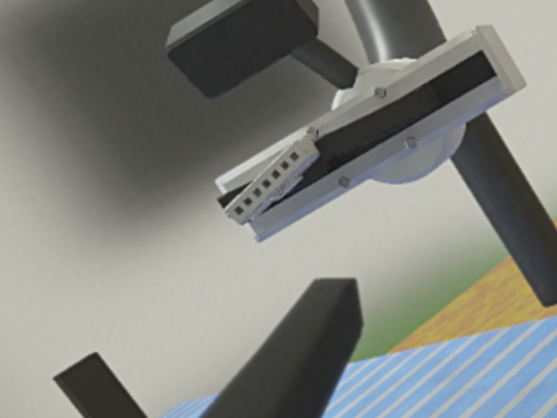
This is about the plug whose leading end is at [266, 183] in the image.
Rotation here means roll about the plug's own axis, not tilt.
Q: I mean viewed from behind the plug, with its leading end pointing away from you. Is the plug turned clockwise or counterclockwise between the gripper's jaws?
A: Clockwise
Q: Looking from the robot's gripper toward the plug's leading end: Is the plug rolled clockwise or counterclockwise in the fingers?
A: Clockwise
